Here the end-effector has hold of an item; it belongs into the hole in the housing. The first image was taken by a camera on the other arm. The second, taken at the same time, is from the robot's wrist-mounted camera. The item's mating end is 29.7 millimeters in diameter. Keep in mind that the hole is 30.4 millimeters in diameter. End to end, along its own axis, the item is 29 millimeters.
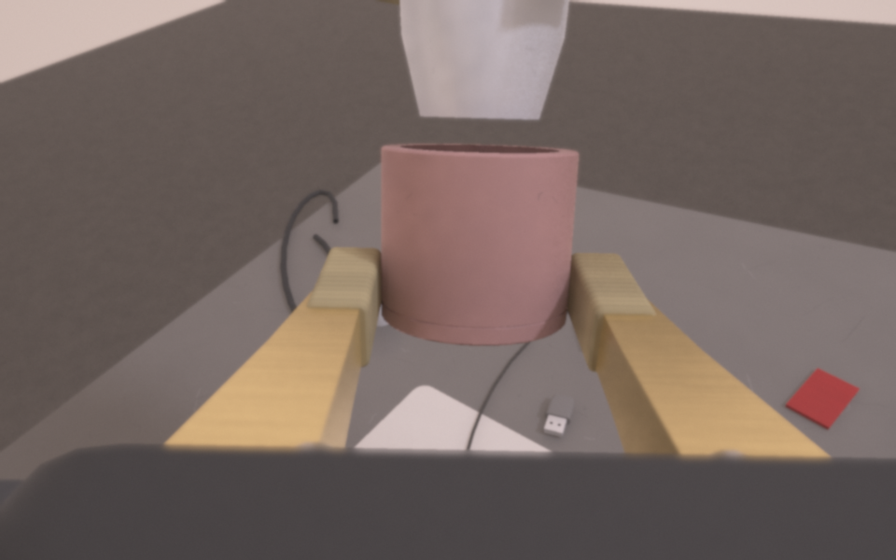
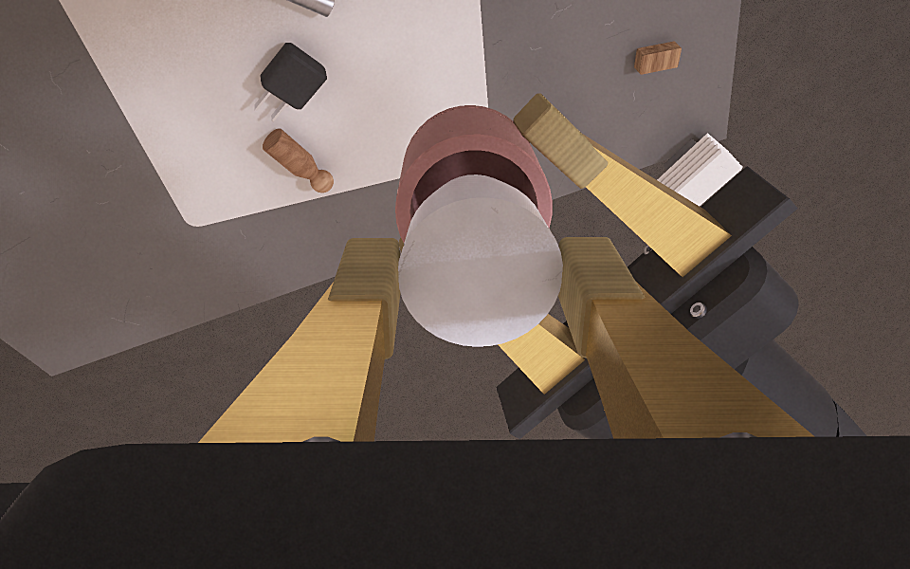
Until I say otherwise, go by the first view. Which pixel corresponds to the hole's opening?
(479, 148)
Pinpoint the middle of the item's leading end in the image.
(479, 117)
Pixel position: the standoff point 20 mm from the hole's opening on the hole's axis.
(483, 37)
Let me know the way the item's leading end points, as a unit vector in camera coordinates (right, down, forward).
[-0.03, 0.97, 0.25]
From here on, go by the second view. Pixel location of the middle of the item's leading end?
(473, 221)
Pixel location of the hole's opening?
(474, 213)
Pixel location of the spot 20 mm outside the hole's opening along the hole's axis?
(478, 246)
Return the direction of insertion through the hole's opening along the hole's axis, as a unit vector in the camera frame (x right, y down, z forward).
[-0.02, -0.45, 0.89]
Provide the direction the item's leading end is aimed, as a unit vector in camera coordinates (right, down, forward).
[-0.02, -0.45, 0.89]
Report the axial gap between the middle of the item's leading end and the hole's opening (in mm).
5.7
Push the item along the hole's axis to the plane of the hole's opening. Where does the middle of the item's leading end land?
(472, 213)
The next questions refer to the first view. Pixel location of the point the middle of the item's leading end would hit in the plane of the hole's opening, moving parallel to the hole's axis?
(478, 148)
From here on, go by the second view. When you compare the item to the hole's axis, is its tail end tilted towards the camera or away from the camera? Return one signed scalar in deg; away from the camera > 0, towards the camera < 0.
0
